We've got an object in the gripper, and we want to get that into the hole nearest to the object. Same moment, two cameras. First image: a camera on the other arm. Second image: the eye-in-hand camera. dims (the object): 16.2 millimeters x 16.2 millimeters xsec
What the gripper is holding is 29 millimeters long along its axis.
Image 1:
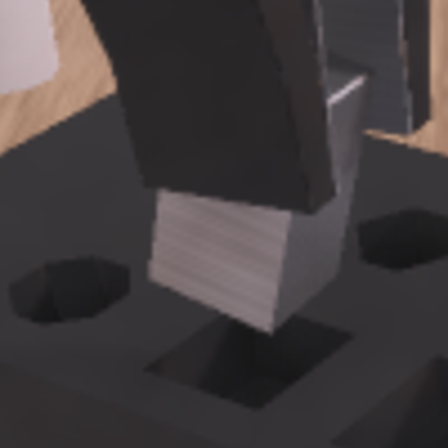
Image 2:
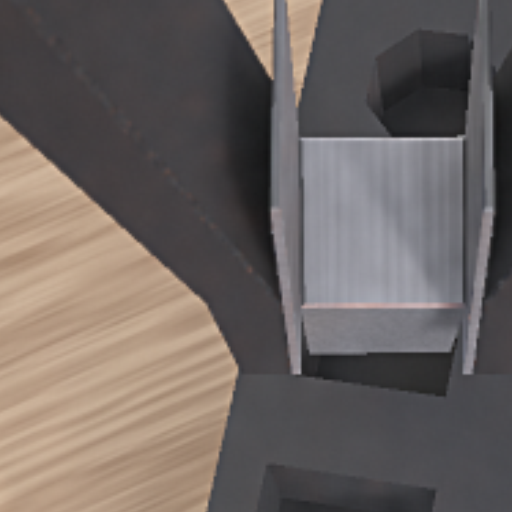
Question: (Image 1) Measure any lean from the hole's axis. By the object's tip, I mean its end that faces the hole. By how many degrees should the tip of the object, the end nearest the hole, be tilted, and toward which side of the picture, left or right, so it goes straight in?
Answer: 17° to the right

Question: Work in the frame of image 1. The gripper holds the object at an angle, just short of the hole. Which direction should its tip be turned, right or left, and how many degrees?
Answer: Right, 17 degrees

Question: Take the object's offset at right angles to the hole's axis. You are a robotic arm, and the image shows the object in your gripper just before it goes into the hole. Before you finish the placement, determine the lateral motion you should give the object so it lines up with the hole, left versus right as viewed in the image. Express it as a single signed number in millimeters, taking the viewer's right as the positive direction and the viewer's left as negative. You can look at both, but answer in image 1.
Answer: -1.1 mm

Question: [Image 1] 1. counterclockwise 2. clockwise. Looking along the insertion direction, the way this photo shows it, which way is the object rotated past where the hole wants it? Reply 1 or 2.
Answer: 1
